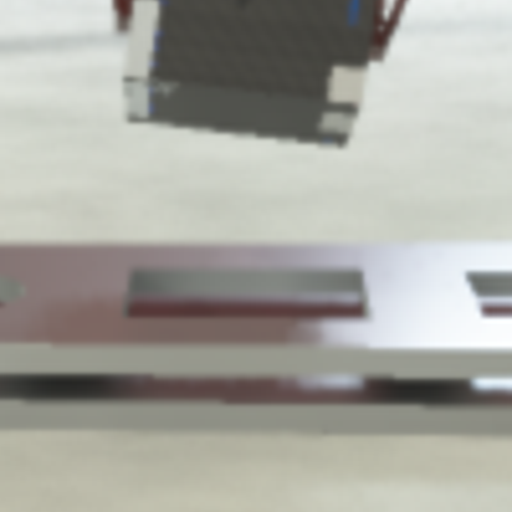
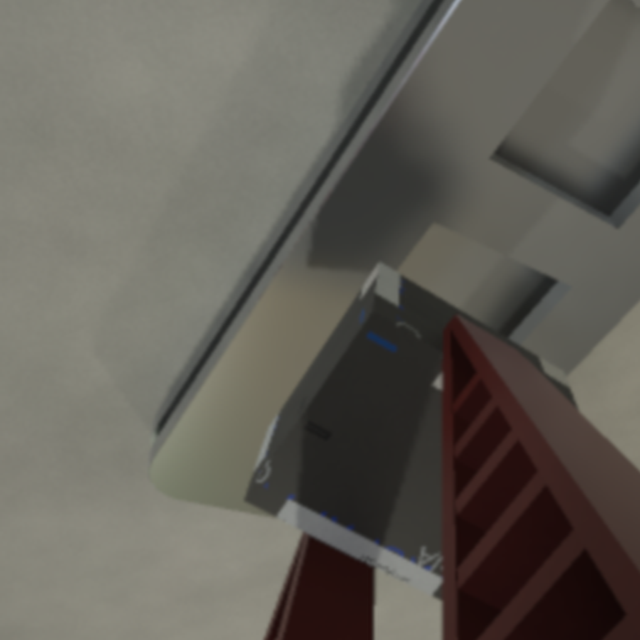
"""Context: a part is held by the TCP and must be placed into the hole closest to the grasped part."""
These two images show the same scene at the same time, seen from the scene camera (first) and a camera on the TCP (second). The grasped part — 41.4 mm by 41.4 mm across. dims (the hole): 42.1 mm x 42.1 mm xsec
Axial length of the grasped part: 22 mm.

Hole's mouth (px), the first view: x=245, y=292
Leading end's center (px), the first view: x=237, y=113
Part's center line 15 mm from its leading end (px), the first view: x=249, y=33
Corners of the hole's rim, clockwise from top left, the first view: x=131, y=268, x=361, y=268, x=372, y=319, x=121, y=317
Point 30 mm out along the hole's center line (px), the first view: x=248, y=126
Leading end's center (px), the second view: x=414, y=400
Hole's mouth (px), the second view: x=453, y=321
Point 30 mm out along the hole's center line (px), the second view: x=491, y=417
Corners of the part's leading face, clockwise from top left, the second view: x=379, y=261, x=563, y=371, x=444, y=521, x=268, y=427
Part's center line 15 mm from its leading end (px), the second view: x=413, y=445
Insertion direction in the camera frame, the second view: [-0.21, -0.58, 0.79]
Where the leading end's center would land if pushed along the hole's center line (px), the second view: x=386, y=302
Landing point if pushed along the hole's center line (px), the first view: x=235, y=271
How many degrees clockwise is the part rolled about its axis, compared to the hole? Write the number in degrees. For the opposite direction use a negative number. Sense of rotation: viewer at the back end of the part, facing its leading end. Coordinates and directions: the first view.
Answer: 0
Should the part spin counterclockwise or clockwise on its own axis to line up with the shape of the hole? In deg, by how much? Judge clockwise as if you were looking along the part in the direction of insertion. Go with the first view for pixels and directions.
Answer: 0°
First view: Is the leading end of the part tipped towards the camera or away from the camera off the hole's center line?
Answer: Towards
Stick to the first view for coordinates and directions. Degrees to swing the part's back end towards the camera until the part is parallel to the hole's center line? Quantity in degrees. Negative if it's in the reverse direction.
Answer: 20
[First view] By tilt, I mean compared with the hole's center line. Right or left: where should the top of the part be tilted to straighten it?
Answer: left
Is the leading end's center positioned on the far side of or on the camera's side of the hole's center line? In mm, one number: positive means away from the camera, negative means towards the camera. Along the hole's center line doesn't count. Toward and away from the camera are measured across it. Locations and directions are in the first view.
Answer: 18
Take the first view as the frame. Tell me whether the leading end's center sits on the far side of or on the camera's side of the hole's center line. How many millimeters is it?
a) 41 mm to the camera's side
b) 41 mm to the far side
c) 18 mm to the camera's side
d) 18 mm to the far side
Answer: d
